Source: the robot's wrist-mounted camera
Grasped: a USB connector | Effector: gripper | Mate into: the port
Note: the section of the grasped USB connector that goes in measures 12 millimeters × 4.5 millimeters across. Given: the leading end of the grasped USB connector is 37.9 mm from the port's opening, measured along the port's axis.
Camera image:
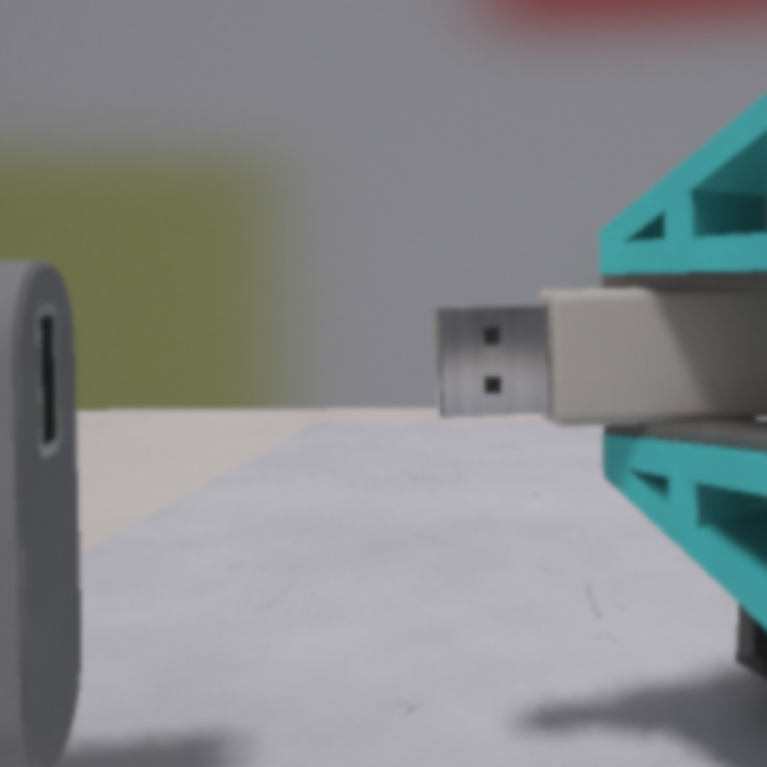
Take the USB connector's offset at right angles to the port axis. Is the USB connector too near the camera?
No
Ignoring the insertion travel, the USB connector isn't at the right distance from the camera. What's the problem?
It's too far from the camera.
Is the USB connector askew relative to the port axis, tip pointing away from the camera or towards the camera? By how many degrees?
away, 0.1 deg
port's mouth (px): (47, 379)
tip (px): (437, 361)
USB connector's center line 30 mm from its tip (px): (700, 351)
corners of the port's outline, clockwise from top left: (39, 316), (53, 314), (56, 439), (42, 447)
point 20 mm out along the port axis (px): (263, 372)
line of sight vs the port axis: 75.4 deg
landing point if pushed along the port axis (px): (66, 373)
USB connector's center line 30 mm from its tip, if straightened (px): (700, 352)
